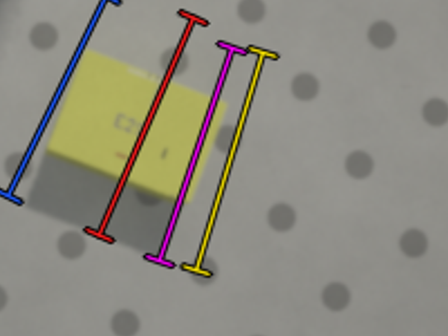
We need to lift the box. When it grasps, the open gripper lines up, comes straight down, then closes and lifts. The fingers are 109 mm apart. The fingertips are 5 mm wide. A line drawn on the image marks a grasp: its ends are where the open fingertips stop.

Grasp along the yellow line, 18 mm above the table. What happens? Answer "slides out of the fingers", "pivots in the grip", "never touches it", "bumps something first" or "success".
never touches it
